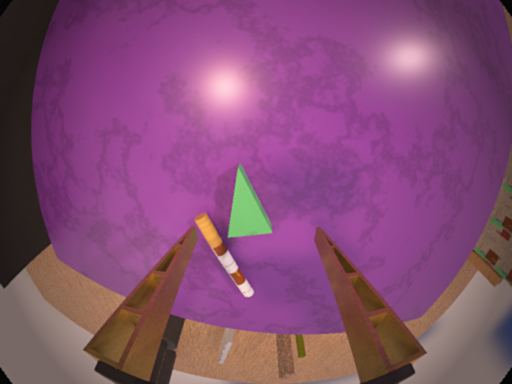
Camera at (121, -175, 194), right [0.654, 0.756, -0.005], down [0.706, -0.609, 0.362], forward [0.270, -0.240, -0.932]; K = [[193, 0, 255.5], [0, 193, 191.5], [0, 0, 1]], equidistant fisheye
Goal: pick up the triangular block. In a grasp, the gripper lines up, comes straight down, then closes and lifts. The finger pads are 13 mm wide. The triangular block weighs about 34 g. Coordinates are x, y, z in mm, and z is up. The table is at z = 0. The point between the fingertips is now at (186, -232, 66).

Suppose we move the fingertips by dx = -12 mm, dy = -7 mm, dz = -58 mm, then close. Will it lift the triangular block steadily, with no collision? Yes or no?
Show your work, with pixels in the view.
Open fingertips: (199, 200) and (289, 201)
Their height above the table: 8 mm
Way in: clear.
The fingers overlap it by 12 mm from their tips.
Width at the pads: 29 mm
Once gripped, the pads press on it about 20° from head-on.
Weight: about 34 g
Center of mass: (246, 210), 10 mm horizontally from the middle of where it's gripped
The pads can hold that.
Answer: Yes

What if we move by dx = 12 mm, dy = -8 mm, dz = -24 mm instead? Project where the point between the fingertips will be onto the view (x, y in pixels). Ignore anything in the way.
(258, 233)

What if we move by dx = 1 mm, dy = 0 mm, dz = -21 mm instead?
(256, 222)

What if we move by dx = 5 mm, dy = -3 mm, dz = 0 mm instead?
(257, 240)

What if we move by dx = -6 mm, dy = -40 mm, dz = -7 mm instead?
(217, 249)

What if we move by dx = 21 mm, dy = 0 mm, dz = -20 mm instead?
(271, 236)

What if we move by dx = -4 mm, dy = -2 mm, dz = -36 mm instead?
(251, 211)
